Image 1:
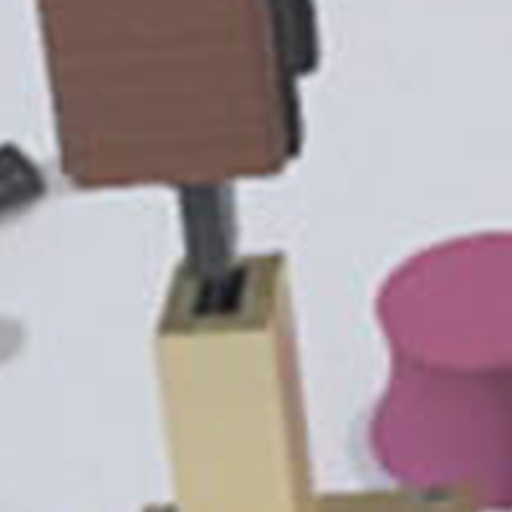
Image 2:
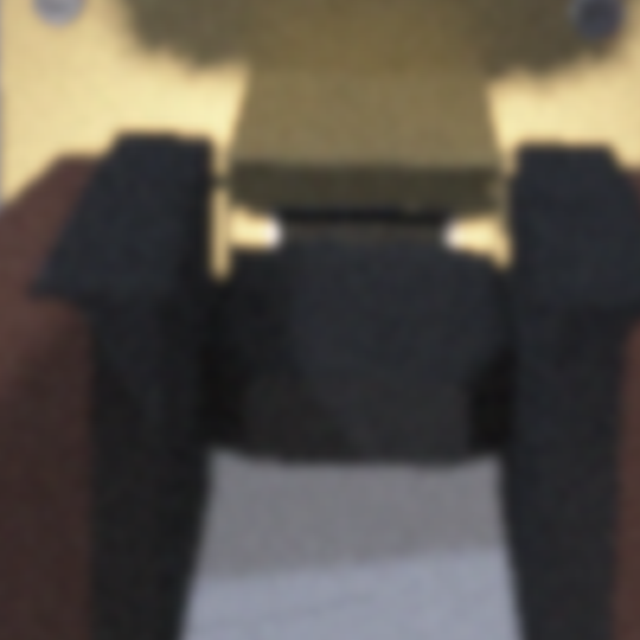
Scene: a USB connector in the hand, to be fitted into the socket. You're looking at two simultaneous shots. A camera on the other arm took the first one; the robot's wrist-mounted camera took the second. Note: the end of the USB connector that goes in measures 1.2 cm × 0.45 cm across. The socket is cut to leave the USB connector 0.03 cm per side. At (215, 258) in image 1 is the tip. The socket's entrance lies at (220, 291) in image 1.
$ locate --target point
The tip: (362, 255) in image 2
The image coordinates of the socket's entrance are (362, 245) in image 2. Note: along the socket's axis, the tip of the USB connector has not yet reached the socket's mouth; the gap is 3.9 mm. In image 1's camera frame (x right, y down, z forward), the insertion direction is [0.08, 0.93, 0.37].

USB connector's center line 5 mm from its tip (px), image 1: (209, 216)
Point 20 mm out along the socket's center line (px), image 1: (198, 120)
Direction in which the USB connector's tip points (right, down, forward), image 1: [0.08, 0.92, 0.37]
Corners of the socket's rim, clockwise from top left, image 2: (275, 209), (451, 213), (448, 281), (274, 277)
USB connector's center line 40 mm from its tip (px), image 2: (356, 416)
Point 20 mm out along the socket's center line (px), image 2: (361, 313)
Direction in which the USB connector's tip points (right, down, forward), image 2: [-0.01, -0.20, 0.98]
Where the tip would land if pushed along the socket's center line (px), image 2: (362, 243)
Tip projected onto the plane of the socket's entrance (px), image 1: (219, 291)
